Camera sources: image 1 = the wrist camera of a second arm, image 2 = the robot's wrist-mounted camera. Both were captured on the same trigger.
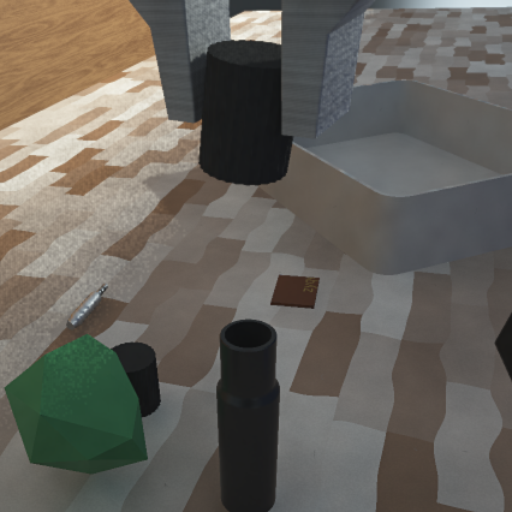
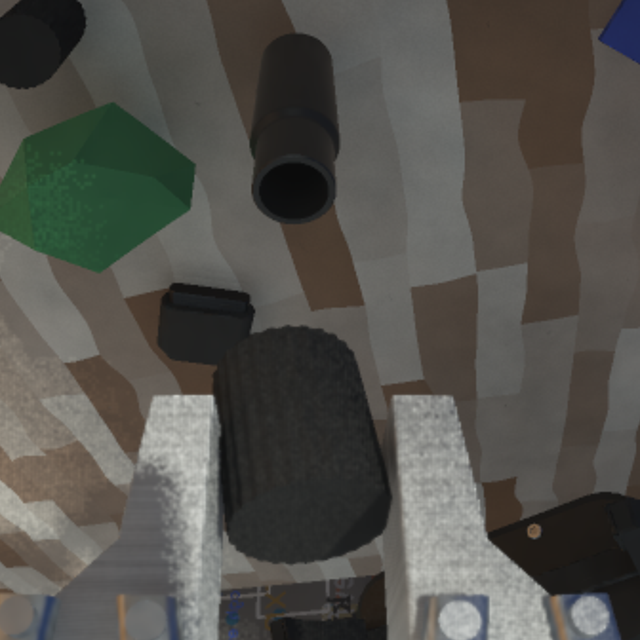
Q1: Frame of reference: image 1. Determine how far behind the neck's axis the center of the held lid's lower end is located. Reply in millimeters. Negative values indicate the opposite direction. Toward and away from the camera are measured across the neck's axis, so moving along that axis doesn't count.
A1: -0.5
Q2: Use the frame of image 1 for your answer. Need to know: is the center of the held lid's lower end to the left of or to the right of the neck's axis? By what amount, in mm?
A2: Left, 1.3 mm
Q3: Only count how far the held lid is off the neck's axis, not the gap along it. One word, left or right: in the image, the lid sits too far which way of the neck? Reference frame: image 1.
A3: left
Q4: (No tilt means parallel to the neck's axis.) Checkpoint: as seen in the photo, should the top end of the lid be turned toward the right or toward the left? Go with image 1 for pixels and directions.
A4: left
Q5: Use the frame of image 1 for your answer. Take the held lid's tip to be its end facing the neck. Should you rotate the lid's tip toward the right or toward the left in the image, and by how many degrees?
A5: Toward the right, 7°
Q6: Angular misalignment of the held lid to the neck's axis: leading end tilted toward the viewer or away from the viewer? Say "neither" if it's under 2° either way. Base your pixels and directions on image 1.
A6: Away
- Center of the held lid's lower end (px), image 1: [242, 165]
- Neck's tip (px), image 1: [248, 334]
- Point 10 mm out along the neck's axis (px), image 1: [248, 306]
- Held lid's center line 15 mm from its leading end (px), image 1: [250, 104]
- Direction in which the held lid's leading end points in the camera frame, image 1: [-0.06, 0.75, 0.66]
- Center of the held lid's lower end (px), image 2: [285, 378]
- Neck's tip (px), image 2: [293, 191]
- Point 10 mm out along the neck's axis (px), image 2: [293, 218]
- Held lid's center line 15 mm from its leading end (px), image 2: [299, 457]
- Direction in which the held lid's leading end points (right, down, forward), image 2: [-0.15, -0.84, 0.53]
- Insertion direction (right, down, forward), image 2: [0.00, -0.84, 0.54]
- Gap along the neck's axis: 51.8 mm
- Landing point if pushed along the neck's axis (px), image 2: [289, 196]
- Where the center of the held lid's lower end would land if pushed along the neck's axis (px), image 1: [243, 335]
